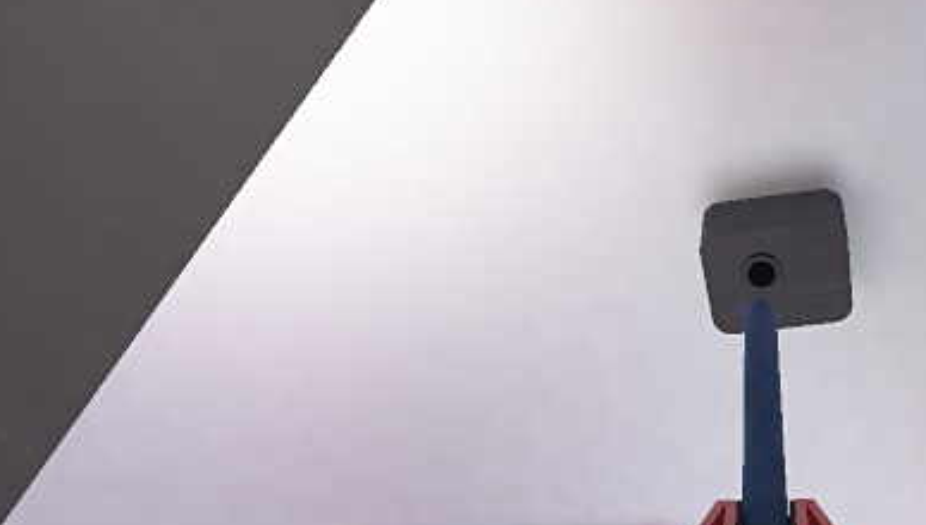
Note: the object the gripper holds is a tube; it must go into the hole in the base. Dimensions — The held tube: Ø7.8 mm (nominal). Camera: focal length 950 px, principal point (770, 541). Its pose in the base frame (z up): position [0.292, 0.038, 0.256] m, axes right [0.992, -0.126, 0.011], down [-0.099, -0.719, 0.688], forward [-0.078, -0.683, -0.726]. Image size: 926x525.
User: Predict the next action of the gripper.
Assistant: Swing the tube's tail end 7° to the far side, pivoting on its tip. Shift the tube 5 mm to the far side. Then slide it straight in.

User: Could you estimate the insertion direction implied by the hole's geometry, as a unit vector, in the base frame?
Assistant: [0.00, 0.00, -1.00]

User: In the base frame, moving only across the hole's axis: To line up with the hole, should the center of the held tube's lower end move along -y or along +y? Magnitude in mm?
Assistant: -y, 5 mm

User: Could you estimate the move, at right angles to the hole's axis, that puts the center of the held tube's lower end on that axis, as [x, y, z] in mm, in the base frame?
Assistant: [-0.1, -4.9, 0.0]

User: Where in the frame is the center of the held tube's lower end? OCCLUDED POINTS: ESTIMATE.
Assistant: (760, 313)

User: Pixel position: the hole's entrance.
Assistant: (761, 274)

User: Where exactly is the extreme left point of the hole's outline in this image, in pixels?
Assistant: (747, 274)

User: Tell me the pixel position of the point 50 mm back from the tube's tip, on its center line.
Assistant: (762, 411)

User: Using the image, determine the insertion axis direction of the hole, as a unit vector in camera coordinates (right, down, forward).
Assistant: [-0.01, -0.69, 0.73]

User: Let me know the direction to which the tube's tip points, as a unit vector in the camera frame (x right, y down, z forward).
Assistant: [-0.02, -0.59, 0.81]

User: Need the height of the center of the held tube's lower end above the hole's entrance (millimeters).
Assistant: 29 mm

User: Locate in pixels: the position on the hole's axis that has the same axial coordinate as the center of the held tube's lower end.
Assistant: (762, 330)

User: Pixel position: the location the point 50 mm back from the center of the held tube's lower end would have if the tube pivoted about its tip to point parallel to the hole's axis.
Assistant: (761, 437)

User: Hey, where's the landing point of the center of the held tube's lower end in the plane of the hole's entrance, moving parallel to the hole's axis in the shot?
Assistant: (760, 257)
